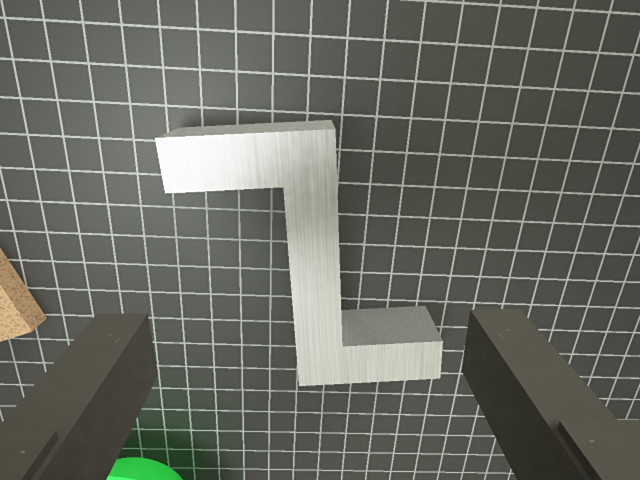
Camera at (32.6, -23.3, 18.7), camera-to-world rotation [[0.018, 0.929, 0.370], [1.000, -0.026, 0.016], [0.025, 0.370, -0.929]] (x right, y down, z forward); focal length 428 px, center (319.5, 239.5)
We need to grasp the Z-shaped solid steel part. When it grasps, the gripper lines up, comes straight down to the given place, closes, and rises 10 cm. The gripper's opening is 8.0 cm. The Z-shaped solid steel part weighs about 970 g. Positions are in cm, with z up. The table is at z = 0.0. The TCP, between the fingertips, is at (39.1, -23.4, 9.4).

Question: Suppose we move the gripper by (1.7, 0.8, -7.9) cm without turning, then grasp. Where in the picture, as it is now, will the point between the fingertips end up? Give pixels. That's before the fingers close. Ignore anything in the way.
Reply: (329, 268)

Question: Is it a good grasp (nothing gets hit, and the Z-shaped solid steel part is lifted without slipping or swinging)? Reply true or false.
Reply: true

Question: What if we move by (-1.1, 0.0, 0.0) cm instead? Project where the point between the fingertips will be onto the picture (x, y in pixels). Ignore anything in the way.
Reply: (309, 305)

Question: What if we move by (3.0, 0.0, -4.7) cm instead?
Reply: (312, 335)

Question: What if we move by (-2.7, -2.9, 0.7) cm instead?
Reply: (177, 261)

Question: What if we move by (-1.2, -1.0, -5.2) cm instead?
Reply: (280, 228)

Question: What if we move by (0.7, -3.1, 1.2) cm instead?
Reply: (180, 402)

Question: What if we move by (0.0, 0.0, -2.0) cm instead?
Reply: (310, 301)
